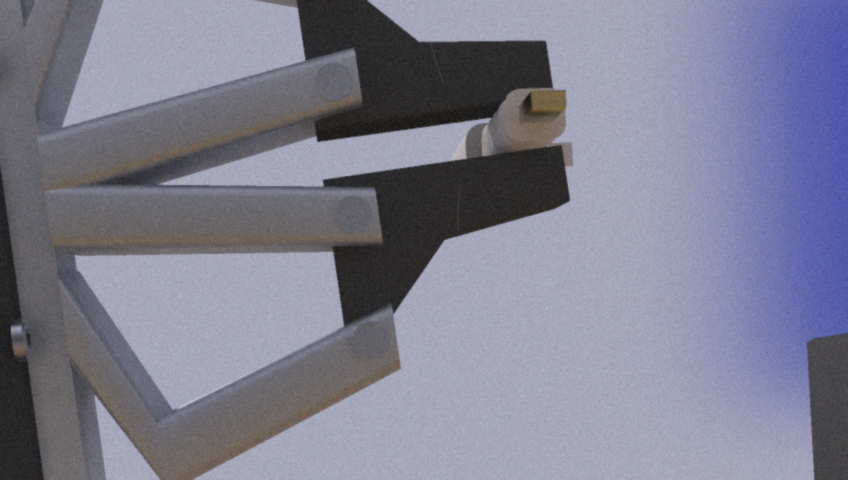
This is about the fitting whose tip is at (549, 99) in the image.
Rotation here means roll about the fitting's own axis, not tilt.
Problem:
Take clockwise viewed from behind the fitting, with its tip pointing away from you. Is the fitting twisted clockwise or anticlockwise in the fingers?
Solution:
Anticlockwise
